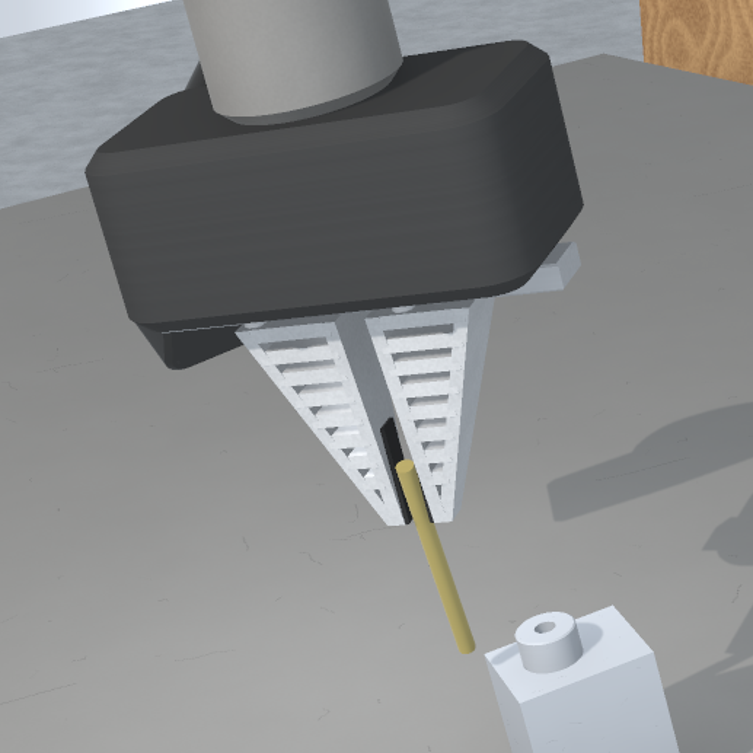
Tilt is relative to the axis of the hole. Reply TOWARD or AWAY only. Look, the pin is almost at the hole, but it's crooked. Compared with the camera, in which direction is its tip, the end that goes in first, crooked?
AWAY
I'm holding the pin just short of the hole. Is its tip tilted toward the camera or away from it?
Away from the camera.
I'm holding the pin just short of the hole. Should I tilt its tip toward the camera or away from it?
Toward the camera.
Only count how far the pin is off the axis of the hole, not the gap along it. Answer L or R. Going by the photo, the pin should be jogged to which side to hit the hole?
R
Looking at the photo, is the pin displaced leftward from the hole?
Yes
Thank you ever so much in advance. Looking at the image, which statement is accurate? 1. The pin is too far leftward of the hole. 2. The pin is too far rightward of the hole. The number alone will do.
1
